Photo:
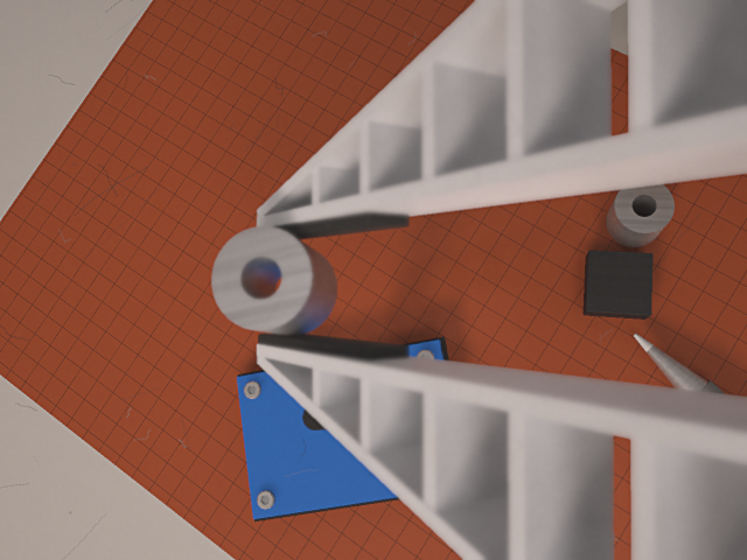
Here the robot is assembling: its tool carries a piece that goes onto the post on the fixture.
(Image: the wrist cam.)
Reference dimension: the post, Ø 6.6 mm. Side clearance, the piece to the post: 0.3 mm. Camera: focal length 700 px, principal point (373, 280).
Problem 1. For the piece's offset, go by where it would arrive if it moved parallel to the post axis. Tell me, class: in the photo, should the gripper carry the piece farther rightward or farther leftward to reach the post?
It should carry it farther leftward.
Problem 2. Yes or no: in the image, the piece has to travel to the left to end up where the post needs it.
Yes
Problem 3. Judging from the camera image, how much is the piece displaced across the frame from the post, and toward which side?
7 mm toward the right
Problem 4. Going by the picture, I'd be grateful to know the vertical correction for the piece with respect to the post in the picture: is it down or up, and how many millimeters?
Down, 24 mm
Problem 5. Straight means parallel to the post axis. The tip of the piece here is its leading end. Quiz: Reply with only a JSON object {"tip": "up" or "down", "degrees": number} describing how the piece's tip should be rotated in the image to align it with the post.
{"tip": "down", "degrees": 4}
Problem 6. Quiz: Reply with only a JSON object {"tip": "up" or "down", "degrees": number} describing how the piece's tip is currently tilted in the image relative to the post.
{"tip": "up", "degrees": 4}
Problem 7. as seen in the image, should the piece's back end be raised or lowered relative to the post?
it should be raised.
